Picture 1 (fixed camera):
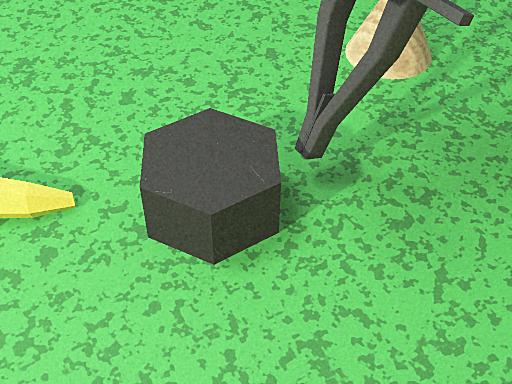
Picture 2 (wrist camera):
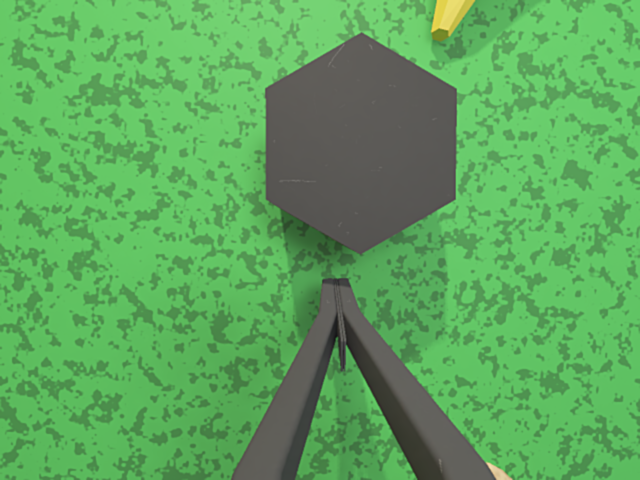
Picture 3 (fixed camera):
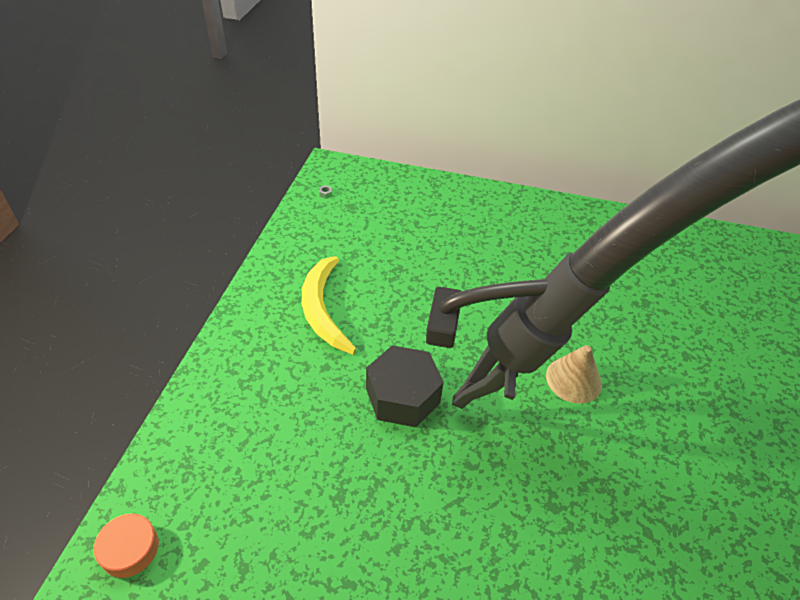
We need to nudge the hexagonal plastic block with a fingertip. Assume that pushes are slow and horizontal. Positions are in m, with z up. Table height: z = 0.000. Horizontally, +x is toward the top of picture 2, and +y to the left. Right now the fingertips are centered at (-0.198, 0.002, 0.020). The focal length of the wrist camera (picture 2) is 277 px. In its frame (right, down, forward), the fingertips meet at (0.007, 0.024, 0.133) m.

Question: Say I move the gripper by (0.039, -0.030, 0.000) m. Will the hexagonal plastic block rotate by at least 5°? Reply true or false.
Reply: true
